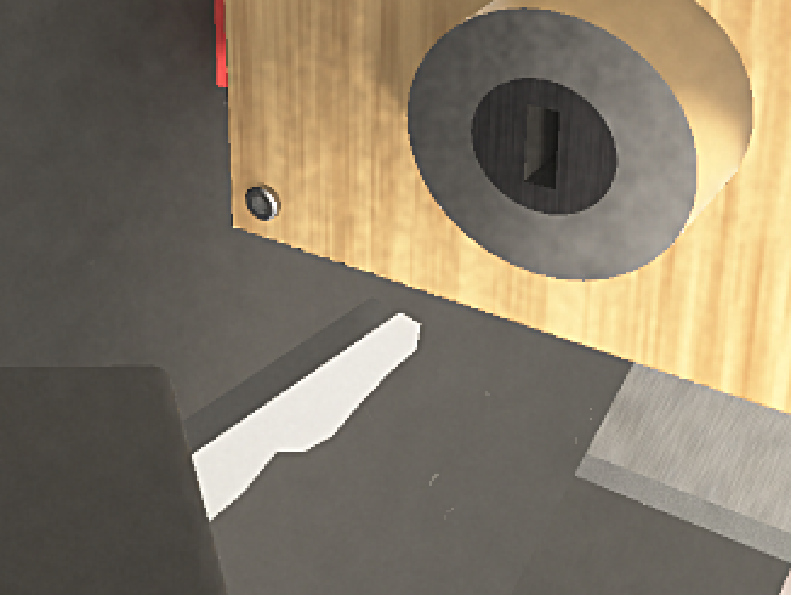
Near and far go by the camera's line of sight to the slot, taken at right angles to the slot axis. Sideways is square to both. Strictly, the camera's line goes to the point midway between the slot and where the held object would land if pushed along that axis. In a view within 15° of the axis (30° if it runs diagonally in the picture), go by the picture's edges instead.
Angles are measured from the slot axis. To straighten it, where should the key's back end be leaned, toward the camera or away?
It should be leaned toward the camera.

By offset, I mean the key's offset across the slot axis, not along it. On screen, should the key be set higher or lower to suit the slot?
higher

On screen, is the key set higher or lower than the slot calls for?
lower

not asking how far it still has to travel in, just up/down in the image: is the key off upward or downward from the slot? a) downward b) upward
a

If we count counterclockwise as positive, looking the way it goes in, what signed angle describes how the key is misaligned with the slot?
-7°

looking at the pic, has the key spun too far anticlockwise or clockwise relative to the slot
clockwise

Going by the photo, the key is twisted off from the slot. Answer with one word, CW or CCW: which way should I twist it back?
CCW

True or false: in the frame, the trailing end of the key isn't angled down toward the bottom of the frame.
True

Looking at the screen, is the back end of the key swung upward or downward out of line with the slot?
upward

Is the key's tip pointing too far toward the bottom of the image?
Yes

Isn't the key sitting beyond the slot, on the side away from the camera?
No
